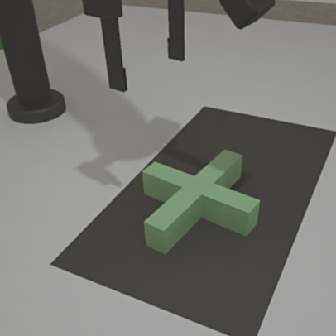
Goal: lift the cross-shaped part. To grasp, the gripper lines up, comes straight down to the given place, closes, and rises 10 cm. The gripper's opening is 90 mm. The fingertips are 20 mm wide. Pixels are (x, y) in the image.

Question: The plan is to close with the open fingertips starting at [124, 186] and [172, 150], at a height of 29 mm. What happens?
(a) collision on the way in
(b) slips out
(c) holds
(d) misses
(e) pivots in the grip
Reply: c
